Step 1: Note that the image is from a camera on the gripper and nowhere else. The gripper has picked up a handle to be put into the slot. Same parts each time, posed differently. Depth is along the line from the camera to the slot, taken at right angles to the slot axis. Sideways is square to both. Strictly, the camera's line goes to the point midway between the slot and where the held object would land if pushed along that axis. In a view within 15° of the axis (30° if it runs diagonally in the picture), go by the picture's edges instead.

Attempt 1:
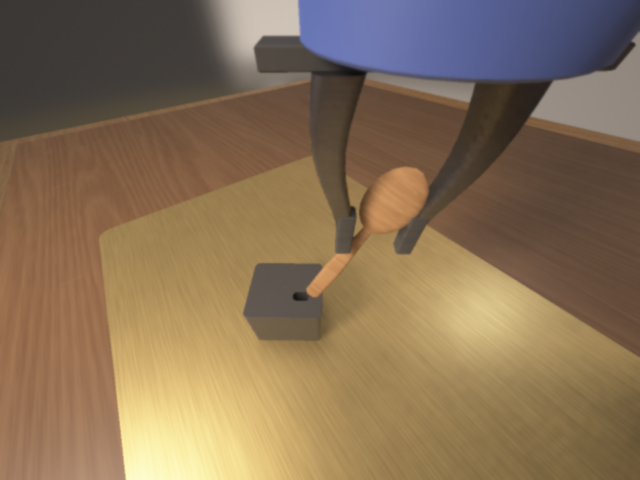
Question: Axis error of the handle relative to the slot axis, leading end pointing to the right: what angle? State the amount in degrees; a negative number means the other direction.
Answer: -23
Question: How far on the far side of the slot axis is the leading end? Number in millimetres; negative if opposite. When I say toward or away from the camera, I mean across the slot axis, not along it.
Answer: -10.7
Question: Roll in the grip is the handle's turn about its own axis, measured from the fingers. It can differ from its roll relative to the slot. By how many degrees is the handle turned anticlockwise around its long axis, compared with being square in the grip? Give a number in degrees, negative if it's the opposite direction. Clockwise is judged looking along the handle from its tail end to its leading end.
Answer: -24
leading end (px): [311, 294]
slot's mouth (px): [301, 296]
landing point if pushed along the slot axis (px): [311, 305]
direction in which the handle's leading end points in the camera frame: [-0.40, 0.59, 0.70]
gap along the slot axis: 21.4 mm

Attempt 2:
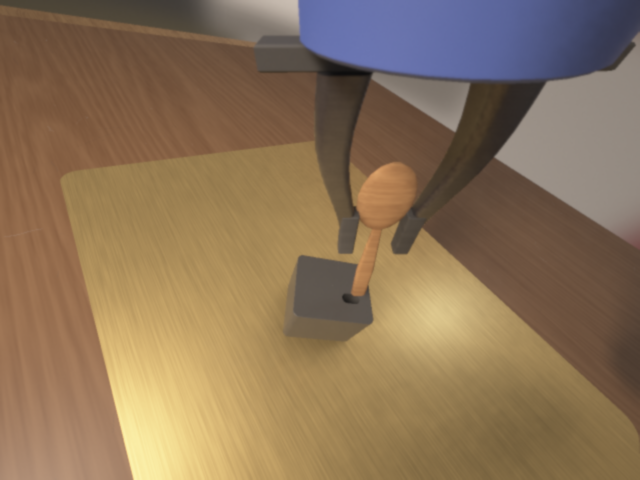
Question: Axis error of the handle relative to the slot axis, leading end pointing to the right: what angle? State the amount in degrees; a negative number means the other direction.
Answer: 11
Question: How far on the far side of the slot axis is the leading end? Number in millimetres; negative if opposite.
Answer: 1.8
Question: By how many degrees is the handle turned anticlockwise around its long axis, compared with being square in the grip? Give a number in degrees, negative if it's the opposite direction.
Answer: 0
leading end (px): [357, 294]
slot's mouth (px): [350, 298]
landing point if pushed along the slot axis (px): [353, 298]
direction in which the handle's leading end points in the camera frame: [0.01, 0.62, 0.78]
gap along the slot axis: 9.3 mm

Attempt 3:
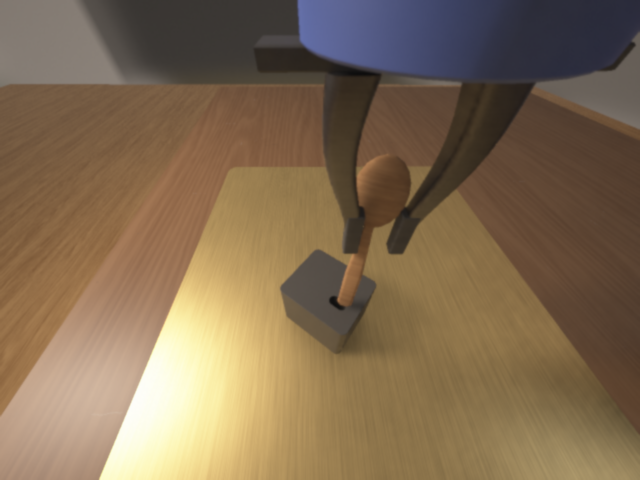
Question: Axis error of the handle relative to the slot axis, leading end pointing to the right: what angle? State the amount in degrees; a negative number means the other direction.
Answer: -2
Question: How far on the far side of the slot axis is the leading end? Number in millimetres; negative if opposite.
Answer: -1.7
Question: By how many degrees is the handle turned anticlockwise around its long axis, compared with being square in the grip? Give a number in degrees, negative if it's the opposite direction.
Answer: -16
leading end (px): [343, 304]
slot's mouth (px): [337, 302]
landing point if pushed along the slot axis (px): [343, 306]
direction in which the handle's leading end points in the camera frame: [-0.09, 0.71, 0.69]
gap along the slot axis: 4.4 mm

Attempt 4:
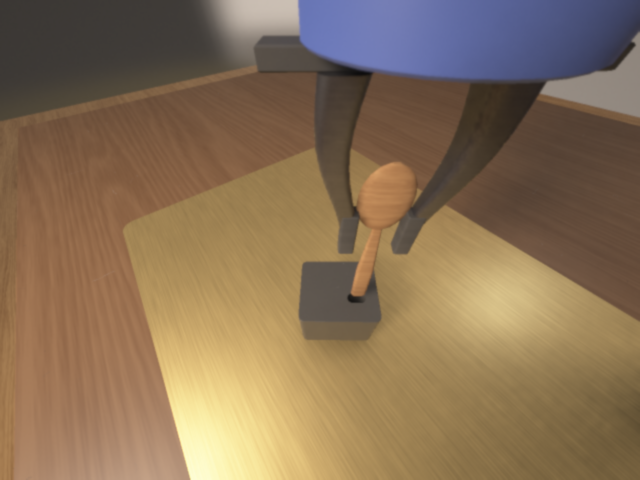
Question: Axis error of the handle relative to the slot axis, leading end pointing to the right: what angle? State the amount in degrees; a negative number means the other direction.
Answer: 0
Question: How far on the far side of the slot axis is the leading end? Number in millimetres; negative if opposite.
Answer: 0.0
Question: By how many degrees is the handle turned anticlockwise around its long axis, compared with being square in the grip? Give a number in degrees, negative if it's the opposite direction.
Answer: 0
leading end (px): [357, 294]
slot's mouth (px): [356, 298]
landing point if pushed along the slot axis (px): [356, 298]
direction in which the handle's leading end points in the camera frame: [0.01, 0.62, 0.78]
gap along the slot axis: 7.3 mm

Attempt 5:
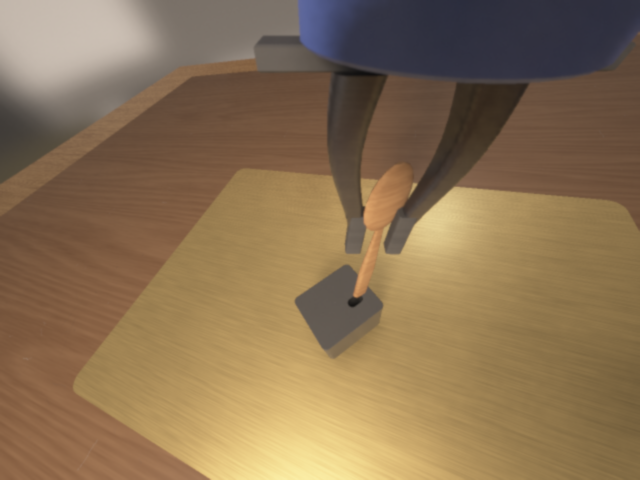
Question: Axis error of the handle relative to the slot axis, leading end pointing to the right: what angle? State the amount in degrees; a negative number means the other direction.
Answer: -8
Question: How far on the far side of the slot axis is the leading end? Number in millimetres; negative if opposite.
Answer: -4.8
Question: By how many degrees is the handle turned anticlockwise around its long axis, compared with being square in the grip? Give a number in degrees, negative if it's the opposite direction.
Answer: 29
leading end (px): [358, 294]
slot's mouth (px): [355, 300]
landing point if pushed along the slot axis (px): [359, 305]
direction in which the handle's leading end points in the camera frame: [0.01, 0.62, 0.78]
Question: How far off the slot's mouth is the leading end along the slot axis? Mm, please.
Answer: Hard to tell at this size: roughly 12 to 36 mm. A closer look would settle it.

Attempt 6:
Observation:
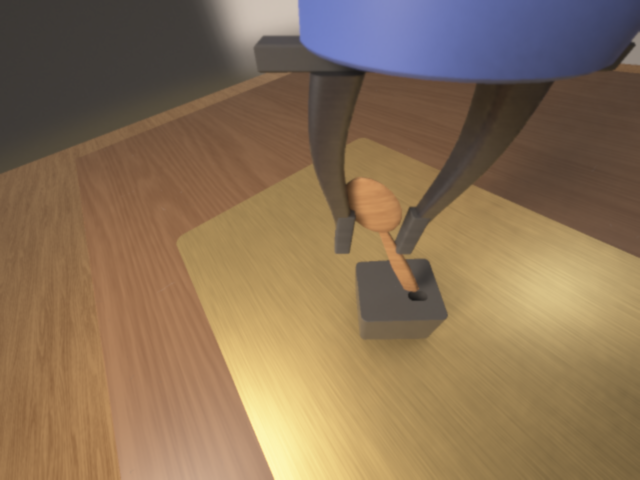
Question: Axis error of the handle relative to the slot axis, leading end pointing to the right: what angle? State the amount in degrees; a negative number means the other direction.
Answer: 17
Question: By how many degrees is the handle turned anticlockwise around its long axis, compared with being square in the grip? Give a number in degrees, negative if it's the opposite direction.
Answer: -19
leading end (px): [411, 289]
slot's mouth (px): [417, 295]
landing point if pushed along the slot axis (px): [409, 295]
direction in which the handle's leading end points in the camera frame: [0.48, 0.54, 0.70]
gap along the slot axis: 12.6 mm

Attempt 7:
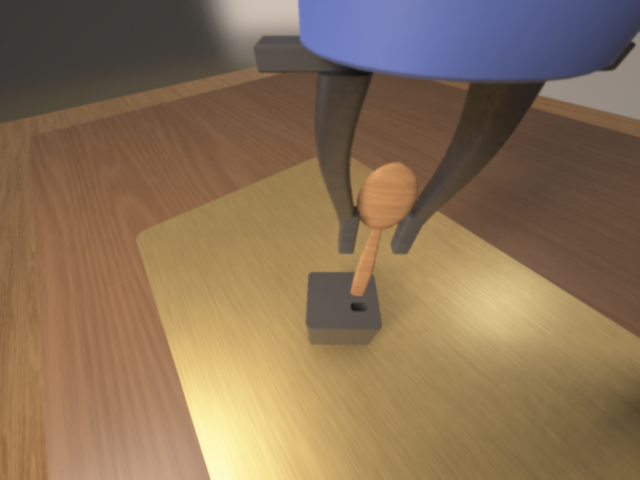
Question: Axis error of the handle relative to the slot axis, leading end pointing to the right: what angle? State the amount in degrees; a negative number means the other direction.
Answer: 0
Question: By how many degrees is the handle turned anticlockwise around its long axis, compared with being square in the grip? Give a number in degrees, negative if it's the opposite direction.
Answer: -5
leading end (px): [356, 294]
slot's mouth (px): [358, 306]
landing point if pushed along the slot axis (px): [353, 306]
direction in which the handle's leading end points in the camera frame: [0.00, 0.62, 0.79]
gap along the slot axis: 29.0 mm

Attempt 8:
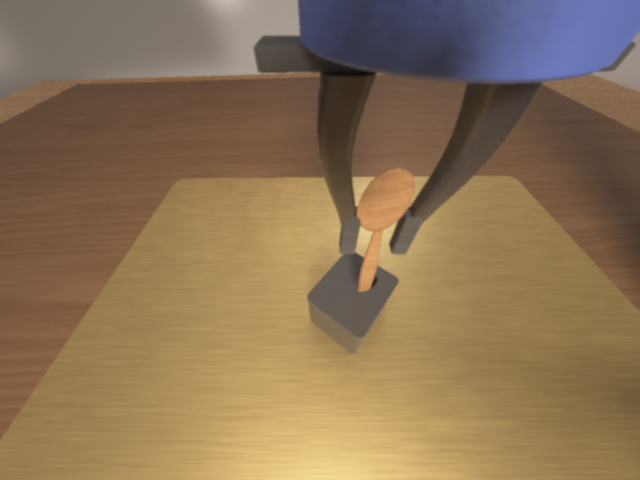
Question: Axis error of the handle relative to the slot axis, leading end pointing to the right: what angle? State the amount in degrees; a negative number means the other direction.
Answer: 1
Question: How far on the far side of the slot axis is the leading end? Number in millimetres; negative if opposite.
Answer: -16.0
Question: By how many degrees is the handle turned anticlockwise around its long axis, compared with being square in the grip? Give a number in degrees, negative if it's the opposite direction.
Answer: 12
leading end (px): [363, 289]
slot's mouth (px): [370, 281]
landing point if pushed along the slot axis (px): [361, 294]
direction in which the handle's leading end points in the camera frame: [0.07, 0.57, 0.82]
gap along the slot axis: 9.3 mm
